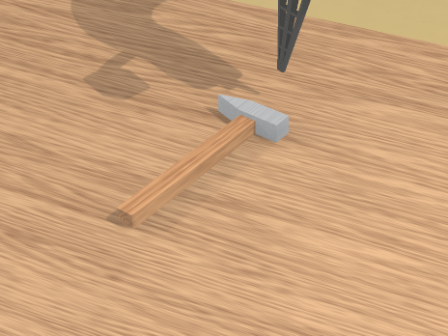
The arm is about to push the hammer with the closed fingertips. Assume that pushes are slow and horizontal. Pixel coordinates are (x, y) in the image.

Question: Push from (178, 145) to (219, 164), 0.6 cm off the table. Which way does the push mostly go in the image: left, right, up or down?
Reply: right

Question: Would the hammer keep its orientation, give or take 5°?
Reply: No.
